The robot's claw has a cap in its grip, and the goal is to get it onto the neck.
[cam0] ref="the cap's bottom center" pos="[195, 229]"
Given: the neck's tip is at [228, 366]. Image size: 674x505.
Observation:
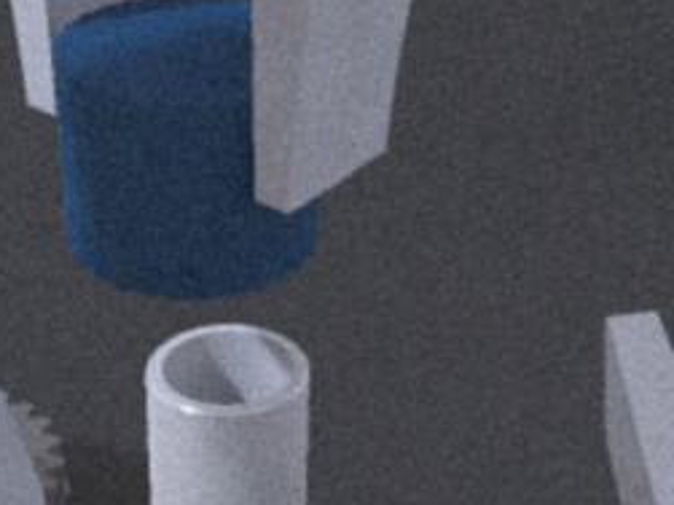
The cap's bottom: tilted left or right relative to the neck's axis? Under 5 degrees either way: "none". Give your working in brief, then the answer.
Bottom at [195, 229]
10 mm back along its center line: [193, 132]
If it were straight, that would be at [192, 128]
The difference has a component of 0.5 px right
At about 11.62 px/mm, that's 0.5 / 11.62 = 0.0 mm
Its rear end leans asin(0.0 / 10) = 0° that way
Answer: none

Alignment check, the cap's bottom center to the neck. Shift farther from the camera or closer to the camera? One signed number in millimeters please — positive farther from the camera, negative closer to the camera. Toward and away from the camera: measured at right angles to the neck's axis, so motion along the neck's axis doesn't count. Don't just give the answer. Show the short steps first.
Bottom at [195, 229], neck at [228, 366]
Gap along the axis ≈ 17.3 mm
Pushed straight on, it lands at [198, 386]
Its miss has a component of 19.4 px closer to the camera
Scale that way ≈ 5.78 px/mm
Offset = 19.4 / 5.78 = 3.4 mm
Answer: 3.4

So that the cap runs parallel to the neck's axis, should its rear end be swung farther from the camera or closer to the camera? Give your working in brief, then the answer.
If it were straight, the cap would be seen about 62° from end-on
It's seen about 58° from end-on
Its rear end leans 62 - 58 = 4° closer to the camera, so its bottom points farther from the camera
Answer: farther
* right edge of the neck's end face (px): [308, 364]
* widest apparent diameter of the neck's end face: 162 px
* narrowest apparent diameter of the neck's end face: 90 px
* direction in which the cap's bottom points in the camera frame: [-0.07, 0.85, 0.53]
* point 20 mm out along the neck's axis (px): [226, 185]
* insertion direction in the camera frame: [-0.05, 0.88, 0.47]
